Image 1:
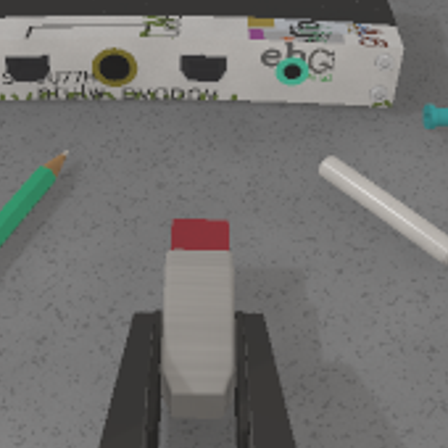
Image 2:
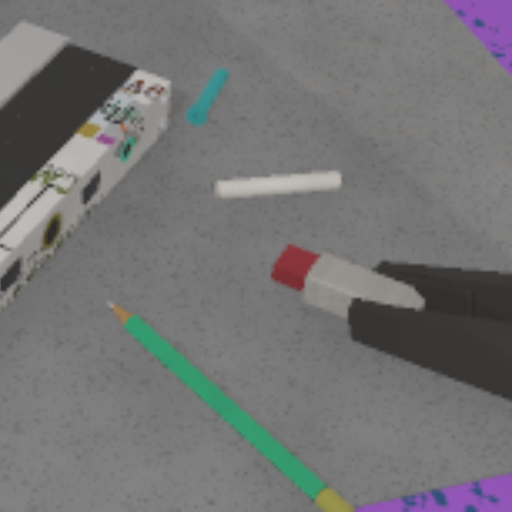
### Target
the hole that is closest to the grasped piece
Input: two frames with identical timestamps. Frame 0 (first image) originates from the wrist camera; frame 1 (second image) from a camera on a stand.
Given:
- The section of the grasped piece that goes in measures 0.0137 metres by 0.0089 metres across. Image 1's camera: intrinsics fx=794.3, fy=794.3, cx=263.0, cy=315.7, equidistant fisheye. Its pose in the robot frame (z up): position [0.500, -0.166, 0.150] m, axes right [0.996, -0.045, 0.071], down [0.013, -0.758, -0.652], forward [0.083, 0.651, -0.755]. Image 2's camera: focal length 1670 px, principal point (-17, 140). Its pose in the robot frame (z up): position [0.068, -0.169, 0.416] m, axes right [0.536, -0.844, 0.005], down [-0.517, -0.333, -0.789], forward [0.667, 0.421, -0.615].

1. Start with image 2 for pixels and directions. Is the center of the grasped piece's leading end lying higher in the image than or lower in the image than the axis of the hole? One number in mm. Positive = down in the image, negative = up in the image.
-0.1
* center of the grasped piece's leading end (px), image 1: (200, 231)
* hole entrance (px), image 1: (203, 68)
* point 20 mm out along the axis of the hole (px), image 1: (202, 102)
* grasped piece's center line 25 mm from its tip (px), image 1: (198, 307)
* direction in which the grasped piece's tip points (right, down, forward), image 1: [-0.04, -0.76, 0.65]
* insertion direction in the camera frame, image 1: [-0.04, -0.76, 0.65]
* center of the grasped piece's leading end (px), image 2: (279, 263)
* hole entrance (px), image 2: (90, 189)
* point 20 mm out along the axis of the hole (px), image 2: (137, 207)
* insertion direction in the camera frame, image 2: [-0.84, -0.33, 0.42]
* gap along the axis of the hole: 77.4 mm
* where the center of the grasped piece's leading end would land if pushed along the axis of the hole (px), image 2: (91, 188)
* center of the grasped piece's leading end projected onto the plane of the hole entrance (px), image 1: (203, 68)

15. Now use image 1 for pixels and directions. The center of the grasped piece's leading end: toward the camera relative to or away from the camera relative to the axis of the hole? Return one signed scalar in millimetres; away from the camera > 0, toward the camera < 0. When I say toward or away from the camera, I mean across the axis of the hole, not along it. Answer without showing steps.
-0.1
